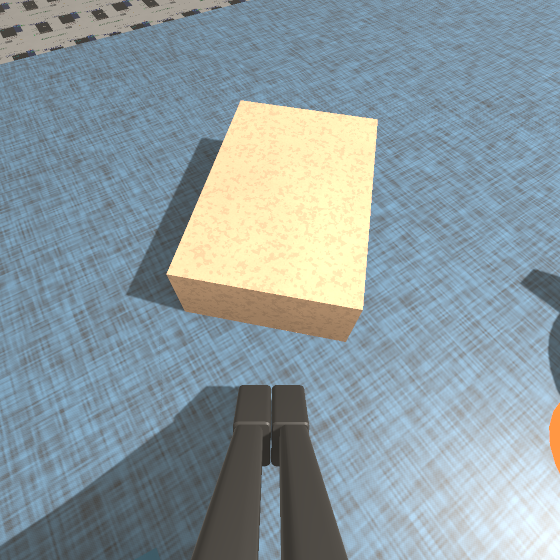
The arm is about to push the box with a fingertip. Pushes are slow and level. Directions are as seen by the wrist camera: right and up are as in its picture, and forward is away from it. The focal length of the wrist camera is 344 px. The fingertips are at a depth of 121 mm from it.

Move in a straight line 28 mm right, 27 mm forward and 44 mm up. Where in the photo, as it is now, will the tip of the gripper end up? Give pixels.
(339, 278)

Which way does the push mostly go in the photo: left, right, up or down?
up

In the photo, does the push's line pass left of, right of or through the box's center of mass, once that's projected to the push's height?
Right of it

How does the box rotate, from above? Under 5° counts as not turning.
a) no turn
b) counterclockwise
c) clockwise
b
